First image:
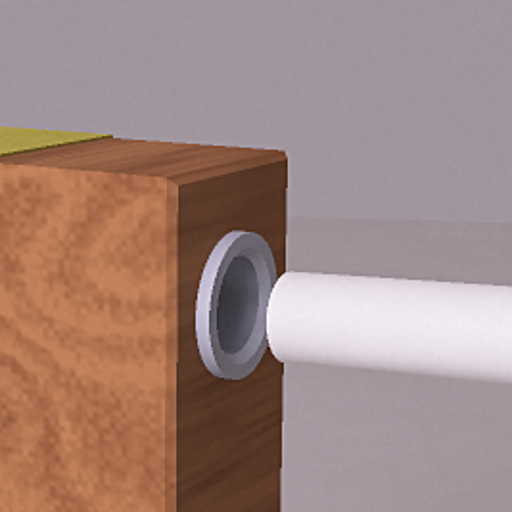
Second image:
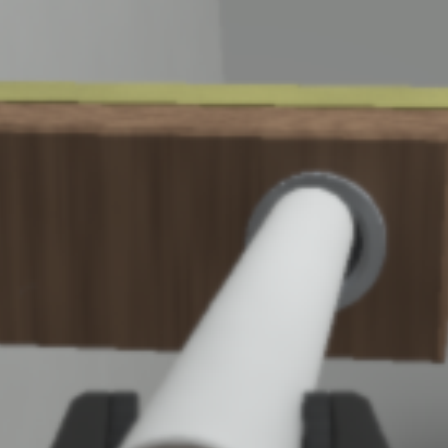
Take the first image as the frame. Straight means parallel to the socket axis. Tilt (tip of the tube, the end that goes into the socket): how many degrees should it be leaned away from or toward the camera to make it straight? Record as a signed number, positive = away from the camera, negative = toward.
-2°
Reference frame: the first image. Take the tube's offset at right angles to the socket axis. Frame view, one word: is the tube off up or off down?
down
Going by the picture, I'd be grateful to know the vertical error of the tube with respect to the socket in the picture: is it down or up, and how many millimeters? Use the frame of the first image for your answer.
Down, 1 mm
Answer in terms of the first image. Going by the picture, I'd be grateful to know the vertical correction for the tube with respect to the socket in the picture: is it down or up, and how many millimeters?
Up, 1 mm
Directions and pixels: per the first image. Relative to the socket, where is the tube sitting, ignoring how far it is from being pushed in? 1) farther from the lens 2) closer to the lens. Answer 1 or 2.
2
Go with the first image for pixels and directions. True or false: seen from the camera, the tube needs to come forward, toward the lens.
False
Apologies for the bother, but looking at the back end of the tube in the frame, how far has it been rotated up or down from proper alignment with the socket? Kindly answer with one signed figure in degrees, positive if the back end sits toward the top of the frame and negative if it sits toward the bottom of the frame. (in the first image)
+2°
